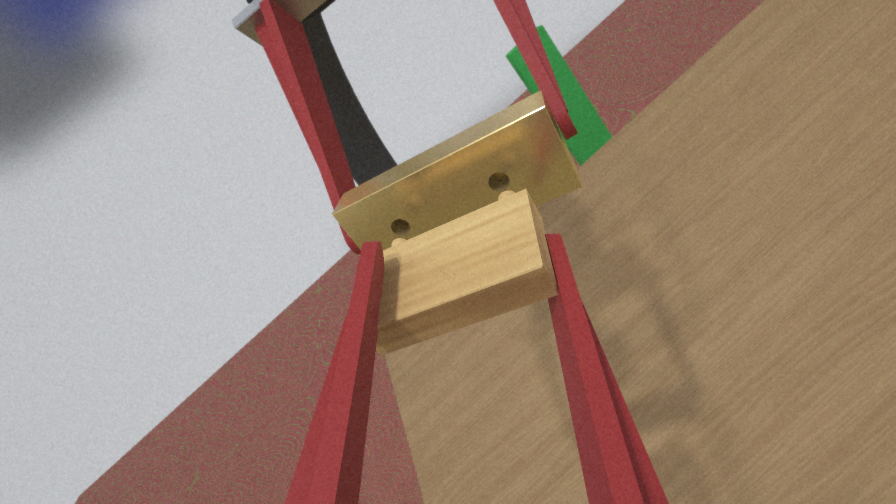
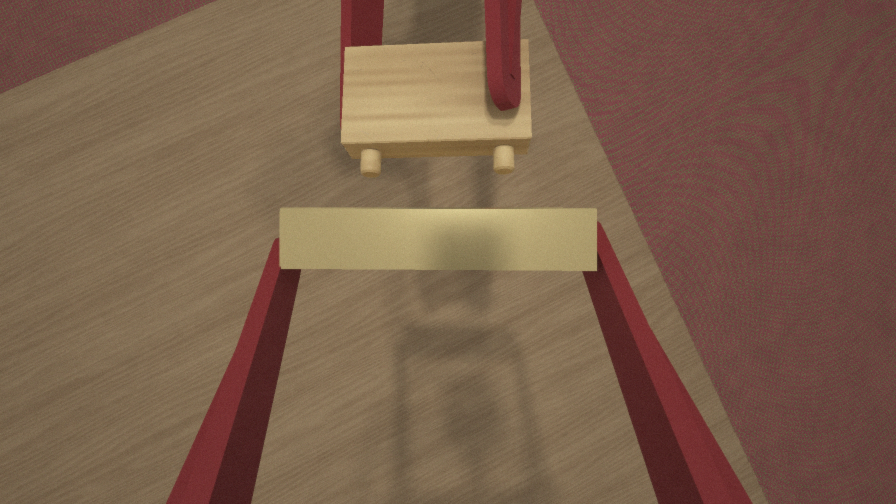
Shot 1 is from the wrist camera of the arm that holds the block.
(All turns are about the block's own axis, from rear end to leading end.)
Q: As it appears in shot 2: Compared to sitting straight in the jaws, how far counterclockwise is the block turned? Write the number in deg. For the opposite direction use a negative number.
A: -26.3
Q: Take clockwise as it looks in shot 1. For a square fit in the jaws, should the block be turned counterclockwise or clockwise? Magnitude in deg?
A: clockwise, 26.3 degrees
